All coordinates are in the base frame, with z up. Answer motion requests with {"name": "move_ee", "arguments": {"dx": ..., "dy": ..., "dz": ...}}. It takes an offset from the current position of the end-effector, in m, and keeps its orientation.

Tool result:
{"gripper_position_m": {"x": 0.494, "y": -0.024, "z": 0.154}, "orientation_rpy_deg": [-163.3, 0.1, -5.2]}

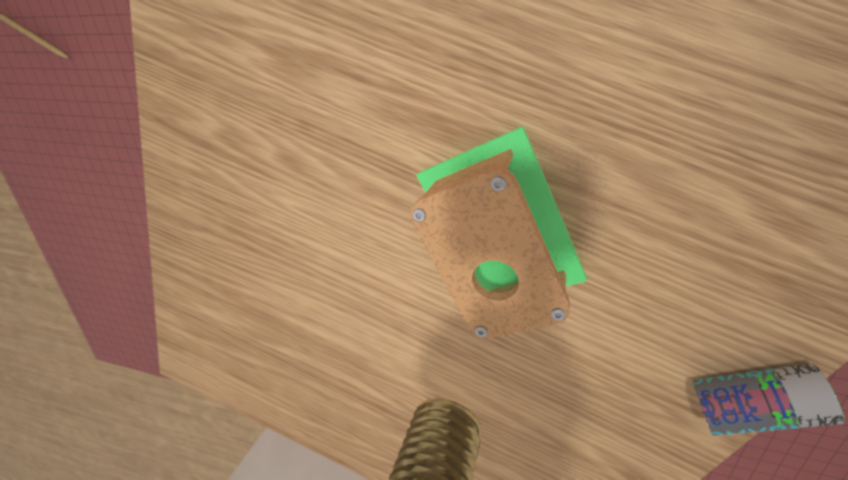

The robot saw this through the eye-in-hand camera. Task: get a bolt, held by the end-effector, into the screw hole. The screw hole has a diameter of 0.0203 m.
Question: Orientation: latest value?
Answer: [-163.3, 0.1, -5.2]
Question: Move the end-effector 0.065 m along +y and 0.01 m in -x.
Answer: {"name": "move_ee", "arguments": {"dx": -0.010, "dy": 0.065, "dz": 0.000}}
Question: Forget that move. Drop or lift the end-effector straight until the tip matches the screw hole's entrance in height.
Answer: {"name": "move_ee", "arguments": {"dx": 0.000, "dy": 0.000, "dz": -0.076}}
